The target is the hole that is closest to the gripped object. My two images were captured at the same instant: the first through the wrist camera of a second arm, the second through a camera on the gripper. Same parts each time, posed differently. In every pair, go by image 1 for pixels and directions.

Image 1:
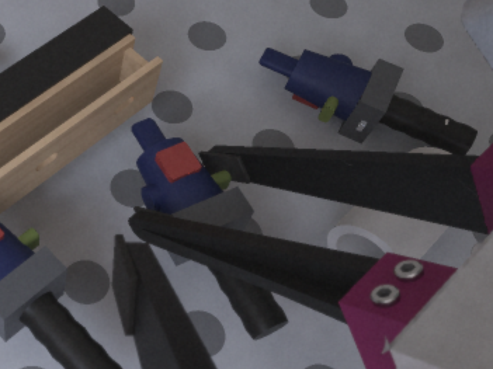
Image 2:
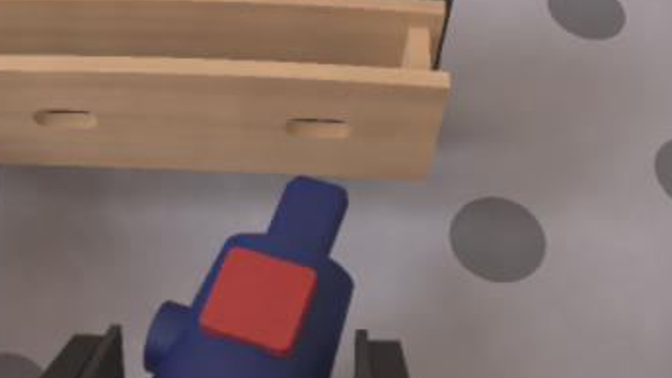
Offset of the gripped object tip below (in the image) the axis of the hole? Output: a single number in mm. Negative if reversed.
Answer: +0.7
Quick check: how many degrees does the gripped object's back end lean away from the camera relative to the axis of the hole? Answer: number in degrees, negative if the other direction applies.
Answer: -9
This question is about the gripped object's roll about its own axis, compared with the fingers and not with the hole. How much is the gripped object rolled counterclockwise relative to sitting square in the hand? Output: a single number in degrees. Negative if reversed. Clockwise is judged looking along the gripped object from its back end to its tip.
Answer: 0
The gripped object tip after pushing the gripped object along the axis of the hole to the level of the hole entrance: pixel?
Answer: x=124, y=108

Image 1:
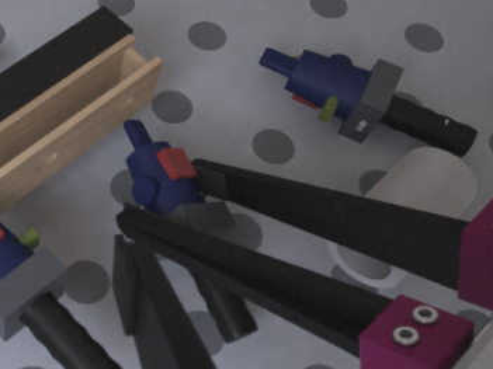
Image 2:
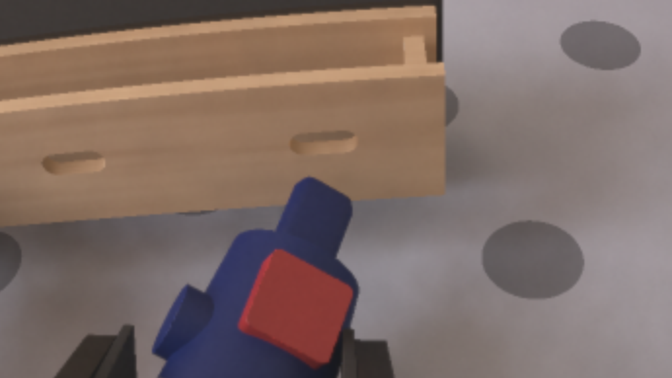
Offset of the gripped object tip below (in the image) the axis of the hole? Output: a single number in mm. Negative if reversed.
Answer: +2.8
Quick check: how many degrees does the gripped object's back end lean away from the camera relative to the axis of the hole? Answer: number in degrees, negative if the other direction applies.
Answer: -5
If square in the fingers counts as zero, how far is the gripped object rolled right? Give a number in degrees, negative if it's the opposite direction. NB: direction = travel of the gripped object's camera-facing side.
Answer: +25
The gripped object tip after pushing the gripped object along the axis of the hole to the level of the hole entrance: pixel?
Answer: x=122, y=113
